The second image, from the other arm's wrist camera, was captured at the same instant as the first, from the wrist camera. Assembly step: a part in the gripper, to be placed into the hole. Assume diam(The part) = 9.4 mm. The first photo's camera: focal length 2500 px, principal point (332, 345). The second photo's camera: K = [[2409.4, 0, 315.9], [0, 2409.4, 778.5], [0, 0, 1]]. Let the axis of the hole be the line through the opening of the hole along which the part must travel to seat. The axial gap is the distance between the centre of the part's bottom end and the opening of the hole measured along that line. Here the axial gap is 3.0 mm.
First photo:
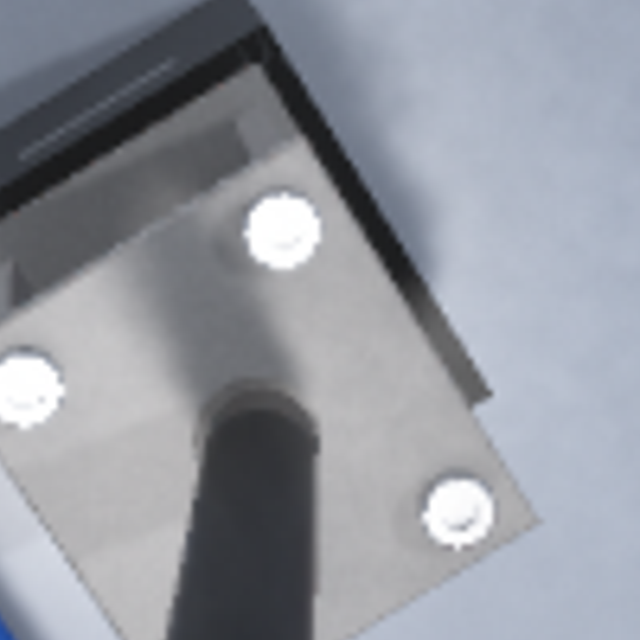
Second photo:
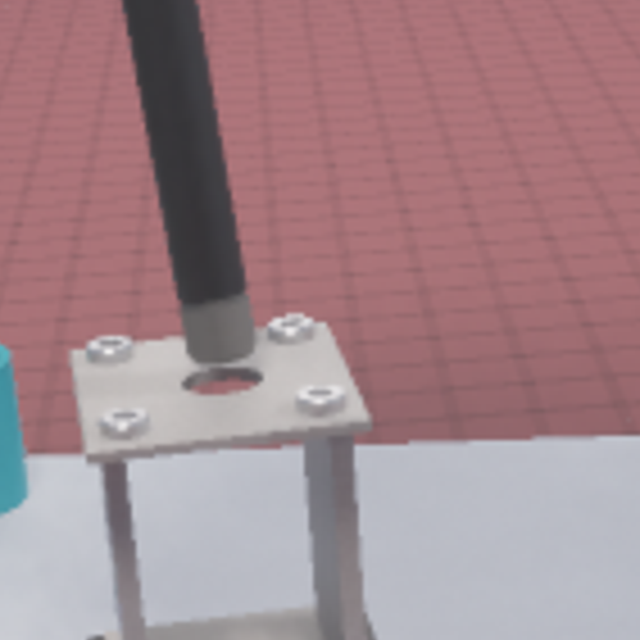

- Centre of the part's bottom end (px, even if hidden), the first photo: (262, 440)
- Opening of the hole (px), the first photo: (257, 438)
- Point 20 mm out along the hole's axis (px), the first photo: (279, 511)
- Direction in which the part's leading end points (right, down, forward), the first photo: [0.00, -0.21, 0.98]
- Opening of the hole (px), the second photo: (222, 380)
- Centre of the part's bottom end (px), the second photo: (223, 357)
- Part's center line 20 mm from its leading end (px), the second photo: (196, 206)
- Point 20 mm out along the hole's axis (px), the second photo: (208, 231)
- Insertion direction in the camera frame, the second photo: [0.07, 0.87, 0.48]
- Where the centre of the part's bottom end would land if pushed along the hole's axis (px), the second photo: (225, 378)
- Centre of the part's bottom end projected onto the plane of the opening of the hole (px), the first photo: (259, 430)
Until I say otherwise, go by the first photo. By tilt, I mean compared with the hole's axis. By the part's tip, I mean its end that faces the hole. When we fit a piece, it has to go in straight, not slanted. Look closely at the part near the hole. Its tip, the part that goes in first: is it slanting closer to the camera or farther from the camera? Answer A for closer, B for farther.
B
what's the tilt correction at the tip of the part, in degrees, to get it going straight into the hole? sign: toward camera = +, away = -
+4.0°
